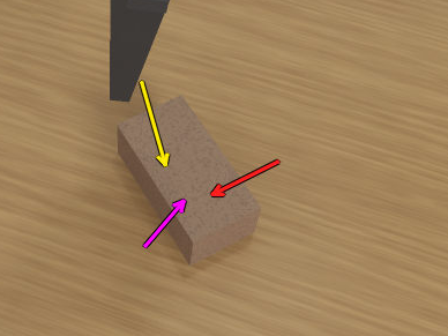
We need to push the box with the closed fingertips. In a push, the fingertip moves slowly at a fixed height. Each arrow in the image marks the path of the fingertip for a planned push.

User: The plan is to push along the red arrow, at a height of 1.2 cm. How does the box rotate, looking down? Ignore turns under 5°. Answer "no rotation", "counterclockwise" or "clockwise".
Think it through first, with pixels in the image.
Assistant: The push goes from [277, 161] to [212, 194].
In the image, it goes mostly left.
The center of mass is at [185, 178].
The push's line passes below the center of mass.
Pushing left, below the center of mass, turns it clockwise.
Answer: clockwise
